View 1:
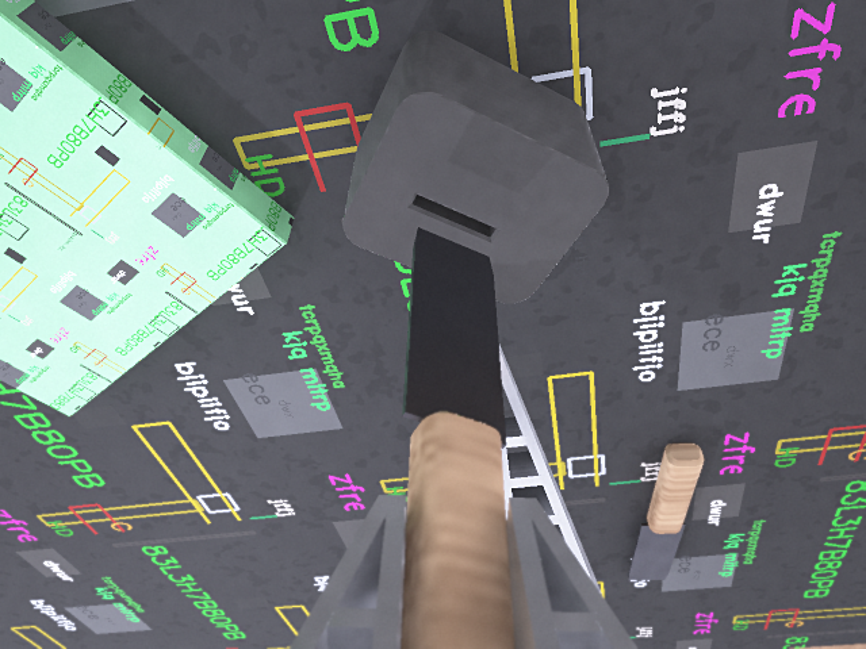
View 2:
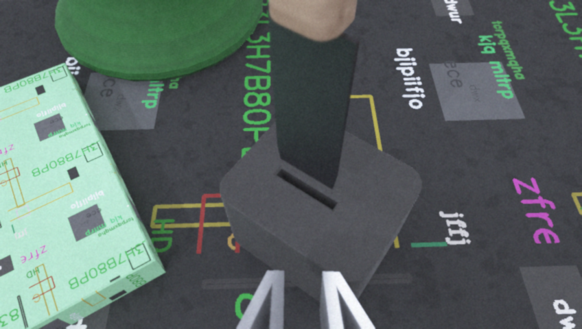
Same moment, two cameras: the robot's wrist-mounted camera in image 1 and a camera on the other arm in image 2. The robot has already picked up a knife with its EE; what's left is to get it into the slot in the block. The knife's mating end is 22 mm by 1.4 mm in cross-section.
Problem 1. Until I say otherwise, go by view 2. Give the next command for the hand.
It's lined up and straight, so slide it straight in.
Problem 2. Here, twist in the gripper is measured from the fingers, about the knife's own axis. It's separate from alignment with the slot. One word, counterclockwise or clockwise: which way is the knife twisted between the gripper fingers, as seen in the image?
clockwise
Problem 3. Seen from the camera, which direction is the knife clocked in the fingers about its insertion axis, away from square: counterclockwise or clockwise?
clockwise
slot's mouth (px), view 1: (454, 218)
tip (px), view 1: (453, 243)
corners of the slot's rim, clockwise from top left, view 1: (417, 196), (496, 230), (490, 239), (411, 205)
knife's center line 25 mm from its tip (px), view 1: (454, 307)
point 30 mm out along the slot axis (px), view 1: (455, 290)
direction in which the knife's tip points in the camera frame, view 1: [0.01, -0.68, 0.73]
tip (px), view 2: (306, 173)
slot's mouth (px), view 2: (306, 187)
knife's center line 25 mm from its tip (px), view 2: (307, 126)
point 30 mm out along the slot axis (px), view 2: (309, 136)
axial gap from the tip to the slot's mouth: 11 mm
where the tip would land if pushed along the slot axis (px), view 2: (305, 188)
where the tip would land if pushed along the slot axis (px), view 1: (453, 219)
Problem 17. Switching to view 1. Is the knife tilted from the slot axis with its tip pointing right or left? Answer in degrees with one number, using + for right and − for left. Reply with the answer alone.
0
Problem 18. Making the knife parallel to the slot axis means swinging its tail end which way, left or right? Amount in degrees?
0°
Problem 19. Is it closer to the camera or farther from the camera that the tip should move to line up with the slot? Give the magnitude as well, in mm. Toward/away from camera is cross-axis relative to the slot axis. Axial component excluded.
0 mm
